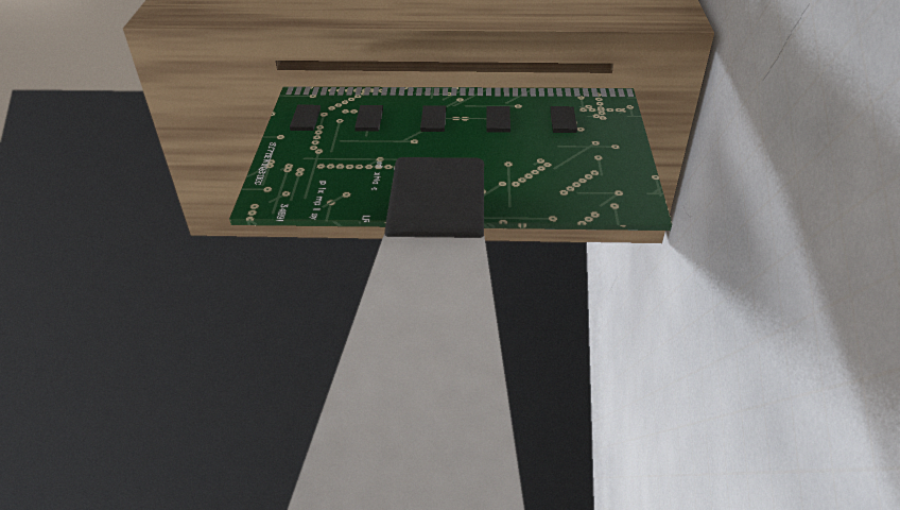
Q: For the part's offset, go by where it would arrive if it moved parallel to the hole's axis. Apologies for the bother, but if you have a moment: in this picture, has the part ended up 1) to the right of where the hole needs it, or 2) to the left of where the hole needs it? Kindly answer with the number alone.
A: 1
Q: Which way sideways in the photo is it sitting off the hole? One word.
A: right
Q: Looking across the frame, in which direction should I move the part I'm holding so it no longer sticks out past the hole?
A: To the left.
